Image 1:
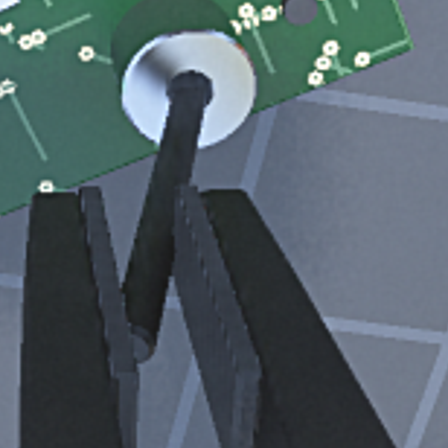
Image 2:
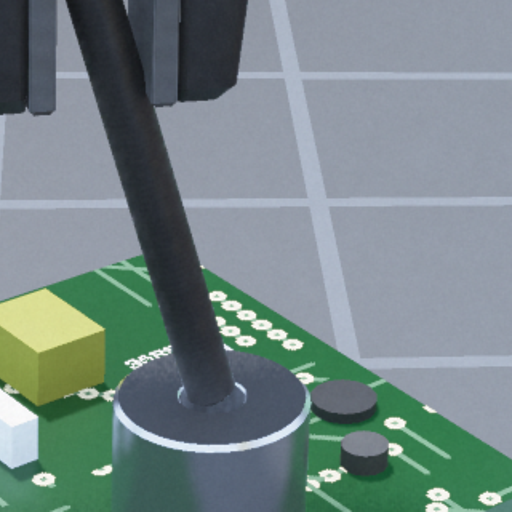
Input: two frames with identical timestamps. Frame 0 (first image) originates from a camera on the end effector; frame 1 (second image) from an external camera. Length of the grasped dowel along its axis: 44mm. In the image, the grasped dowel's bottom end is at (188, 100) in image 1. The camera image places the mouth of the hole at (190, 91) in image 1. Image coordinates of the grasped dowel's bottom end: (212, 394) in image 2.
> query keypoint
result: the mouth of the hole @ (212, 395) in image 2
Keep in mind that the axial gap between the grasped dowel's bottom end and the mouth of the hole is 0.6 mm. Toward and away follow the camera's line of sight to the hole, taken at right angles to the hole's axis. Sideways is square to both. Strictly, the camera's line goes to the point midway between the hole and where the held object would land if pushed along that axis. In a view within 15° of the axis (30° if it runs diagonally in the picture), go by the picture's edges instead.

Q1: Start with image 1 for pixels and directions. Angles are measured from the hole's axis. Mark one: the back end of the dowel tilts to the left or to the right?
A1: left

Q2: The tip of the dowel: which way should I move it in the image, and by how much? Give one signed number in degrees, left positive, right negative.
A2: 16°

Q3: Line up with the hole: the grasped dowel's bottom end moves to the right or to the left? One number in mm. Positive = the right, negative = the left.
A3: +0.5

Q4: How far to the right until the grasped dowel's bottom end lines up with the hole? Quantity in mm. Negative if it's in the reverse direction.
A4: +0.5

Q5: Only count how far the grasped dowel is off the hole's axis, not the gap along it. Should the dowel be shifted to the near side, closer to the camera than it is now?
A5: Yes

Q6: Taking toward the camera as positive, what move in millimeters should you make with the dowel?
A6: 0.6 mm
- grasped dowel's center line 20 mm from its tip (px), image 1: (166, 194)
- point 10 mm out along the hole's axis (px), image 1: (206, 133)
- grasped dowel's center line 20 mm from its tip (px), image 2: (149, 185)
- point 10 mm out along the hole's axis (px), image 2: (216, 284)
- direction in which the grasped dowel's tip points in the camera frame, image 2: [0.19, 0.88, 0.44]
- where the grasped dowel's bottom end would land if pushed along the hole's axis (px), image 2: (211, 400)
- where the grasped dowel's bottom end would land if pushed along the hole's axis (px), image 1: (188, 97)

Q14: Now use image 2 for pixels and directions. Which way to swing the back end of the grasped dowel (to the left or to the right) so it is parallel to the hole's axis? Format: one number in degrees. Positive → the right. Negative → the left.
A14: +15

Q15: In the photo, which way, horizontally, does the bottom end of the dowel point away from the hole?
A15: Right
